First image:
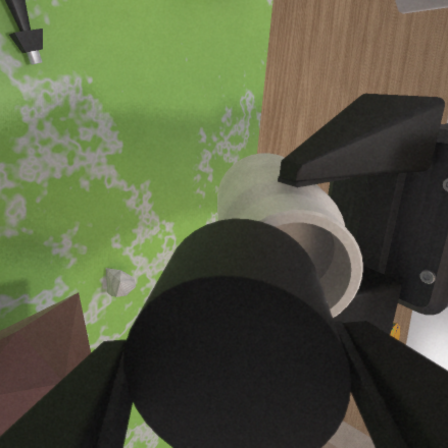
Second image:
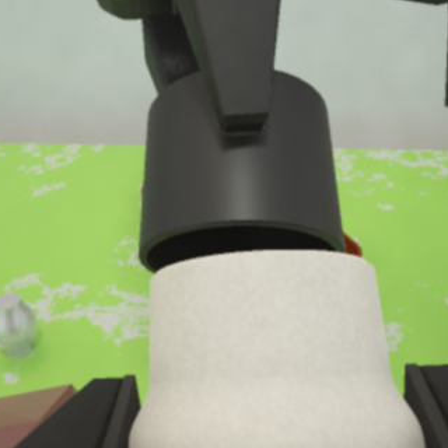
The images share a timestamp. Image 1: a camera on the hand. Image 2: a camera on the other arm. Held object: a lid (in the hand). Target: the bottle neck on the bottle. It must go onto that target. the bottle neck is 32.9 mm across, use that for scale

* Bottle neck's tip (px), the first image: (295, 273)
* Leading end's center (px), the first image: (239, 291)
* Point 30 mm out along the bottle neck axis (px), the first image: (331, 358)
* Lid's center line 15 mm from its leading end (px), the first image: (236, 328)
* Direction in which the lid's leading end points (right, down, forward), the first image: [0.17, -0.23, 0.96]
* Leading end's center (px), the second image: (240, 261)
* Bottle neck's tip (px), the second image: (259, 275)
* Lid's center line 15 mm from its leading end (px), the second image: (238, 186)
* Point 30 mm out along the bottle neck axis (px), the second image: (247, 100)
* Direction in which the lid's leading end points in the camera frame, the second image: [0.00, 0.89, -0.46]
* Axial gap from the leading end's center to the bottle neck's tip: 0.0052 m
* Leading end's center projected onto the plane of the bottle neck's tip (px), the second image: (242, 290)
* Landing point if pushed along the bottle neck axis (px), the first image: (238, 280)

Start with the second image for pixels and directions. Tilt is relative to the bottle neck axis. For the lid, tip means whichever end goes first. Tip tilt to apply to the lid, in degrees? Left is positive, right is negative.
-1.7°

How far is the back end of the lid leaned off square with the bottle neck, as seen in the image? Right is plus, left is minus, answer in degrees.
1.7°

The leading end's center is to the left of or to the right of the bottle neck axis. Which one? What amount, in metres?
0.0030 m left

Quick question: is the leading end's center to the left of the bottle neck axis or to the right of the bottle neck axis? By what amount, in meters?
0.0030 m left

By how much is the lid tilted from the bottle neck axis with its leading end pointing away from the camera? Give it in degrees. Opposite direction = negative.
-6.4

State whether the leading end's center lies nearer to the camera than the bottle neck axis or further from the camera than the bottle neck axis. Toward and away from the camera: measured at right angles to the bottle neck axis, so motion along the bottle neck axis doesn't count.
Further

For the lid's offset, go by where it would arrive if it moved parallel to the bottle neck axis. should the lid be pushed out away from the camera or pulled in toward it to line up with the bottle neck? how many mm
pulled in toward the camera, 13.7 mm

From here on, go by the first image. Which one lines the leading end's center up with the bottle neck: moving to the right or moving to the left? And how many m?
0.0140 m right

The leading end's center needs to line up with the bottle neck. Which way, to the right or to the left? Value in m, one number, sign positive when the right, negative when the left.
0.0140
